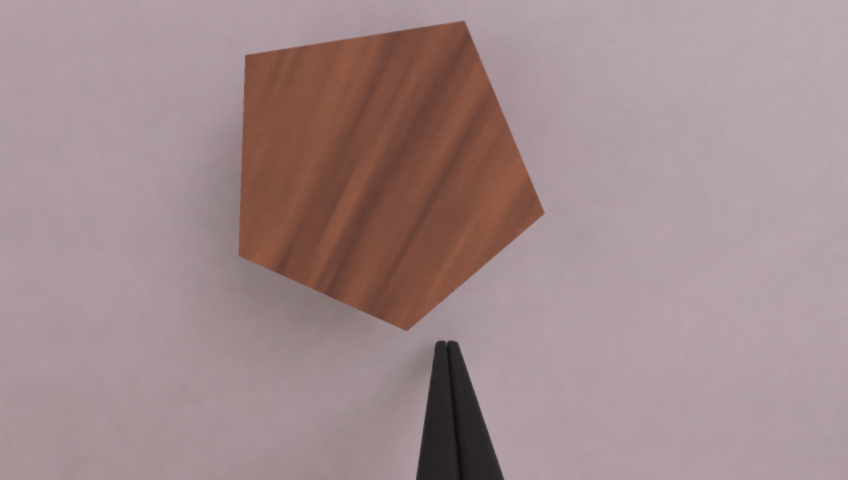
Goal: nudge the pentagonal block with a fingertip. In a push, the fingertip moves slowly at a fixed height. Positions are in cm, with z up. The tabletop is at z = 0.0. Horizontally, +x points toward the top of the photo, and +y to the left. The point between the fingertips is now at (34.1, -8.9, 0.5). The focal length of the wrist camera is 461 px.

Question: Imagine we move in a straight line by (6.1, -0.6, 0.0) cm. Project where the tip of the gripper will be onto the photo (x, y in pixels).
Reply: (475, 148)

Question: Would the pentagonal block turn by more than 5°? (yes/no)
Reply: yes

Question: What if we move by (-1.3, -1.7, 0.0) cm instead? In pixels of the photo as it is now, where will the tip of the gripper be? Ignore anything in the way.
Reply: (498, 382)

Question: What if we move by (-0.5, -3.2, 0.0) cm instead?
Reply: (547, 360)
